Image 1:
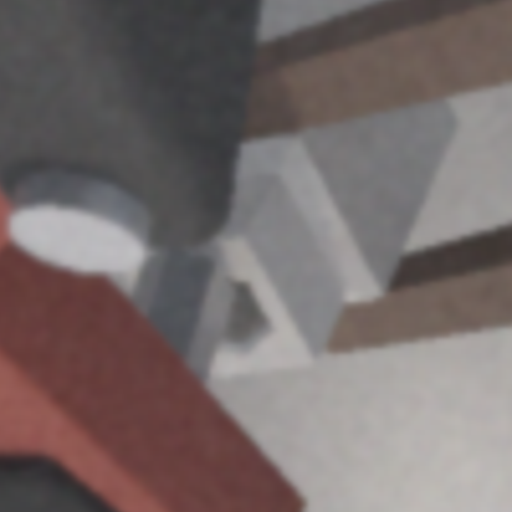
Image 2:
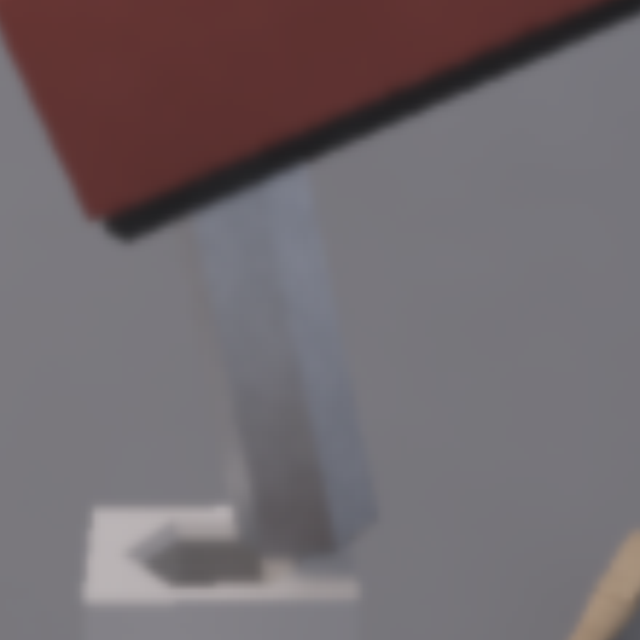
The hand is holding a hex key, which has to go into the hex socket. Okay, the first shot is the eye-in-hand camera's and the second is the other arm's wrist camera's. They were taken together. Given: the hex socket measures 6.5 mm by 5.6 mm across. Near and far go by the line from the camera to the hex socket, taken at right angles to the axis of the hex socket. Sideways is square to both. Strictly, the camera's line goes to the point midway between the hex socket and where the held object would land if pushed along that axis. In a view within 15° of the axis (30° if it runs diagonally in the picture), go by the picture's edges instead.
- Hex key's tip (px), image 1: (190,272)
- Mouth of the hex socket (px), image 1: (216,311)
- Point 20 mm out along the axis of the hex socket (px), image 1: (112,507)
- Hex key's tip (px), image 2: (309,536)
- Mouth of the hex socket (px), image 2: (220,551)
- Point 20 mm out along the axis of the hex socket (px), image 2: (214,39)
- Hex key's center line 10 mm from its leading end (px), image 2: (257,285)
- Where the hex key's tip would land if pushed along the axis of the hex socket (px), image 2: (310,552)
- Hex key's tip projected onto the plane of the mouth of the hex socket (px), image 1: (193,267)
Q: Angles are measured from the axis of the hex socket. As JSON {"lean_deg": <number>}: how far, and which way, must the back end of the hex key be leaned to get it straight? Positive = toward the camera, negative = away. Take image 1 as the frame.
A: {"lean_deg": 8}
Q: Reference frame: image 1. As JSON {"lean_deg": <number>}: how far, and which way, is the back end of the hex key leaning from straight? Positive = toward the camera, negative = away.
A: {"lean_deg": -8}
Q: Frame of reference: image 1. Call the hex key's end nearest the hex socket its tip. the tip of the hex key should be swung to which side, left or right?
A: right
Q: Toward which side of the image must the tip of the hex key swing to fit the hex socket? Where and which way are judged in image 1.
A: Right
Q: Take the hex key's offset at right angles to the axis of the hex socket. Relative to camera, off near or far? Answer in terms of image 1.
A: Near
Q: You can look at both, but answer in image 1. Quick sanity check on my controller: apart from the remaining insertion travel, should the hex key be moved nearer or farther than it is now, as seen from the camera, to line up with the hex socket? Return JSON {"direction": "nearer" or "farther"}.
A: {"direction": "farther"}
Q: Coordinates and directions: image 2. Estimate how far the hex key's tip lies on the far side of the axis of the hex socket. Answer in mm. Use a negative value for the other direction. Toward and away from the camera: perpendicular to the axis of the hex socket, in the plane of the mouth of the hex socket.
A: -0.1
